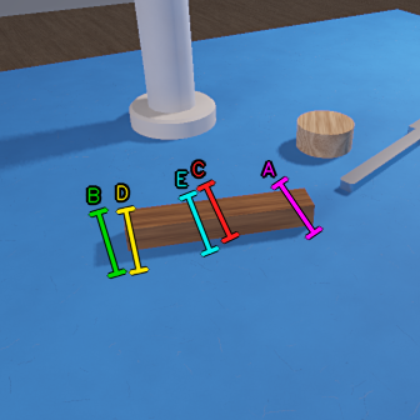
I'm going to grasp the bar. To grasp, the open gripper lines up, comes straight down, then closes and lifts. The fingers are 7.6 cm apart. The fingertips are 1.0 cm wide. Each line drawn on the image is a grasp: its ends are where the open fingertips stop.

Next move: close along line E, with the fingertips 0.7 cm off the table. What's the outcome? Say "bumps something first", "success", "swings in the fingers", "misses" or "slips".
success
